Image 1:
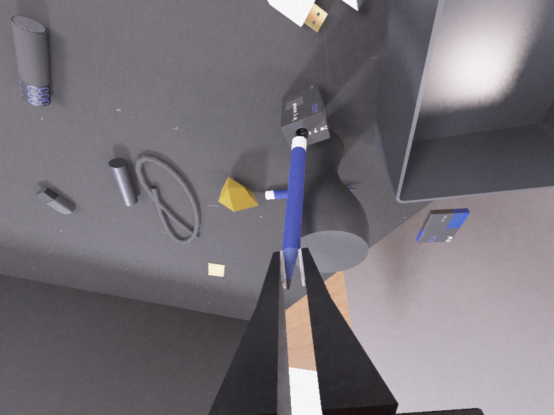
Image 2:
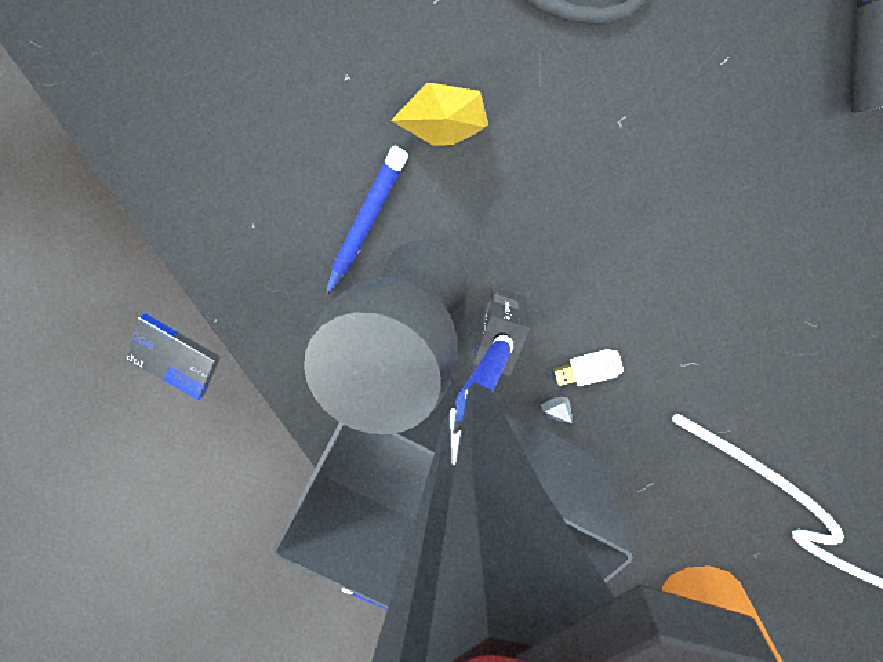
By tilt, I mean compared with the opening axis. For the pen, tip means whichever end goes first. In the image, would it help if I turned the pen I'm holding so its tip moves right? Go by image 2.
No

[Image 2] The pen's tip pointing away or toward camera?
away

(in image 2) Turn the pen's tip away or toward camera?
toward

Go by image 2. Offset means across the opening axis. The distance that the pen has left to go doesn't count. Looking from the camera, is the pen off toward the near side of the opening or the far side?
Near side

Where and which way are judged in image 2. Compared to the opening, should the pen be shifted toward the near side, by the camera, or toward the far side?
Toward the far side, 1.8 mm.

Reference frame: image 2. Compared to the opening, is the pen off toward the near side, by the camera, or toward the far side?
Toward the near side, 1.8 mm.
